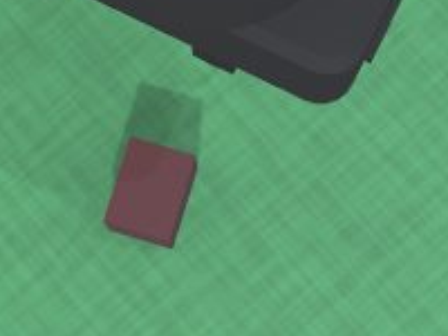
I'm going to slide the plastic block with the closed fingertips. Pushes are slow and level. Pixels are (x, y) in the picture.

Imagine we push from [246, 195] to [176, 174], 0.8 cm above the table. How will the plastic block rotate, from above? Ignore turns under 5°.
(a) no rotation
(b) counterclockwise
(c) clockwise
b

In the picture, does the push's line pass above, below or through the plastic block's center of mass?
Above it

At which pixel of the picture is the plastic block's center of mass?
[151, 193]

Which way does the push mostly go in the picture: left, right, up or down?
left
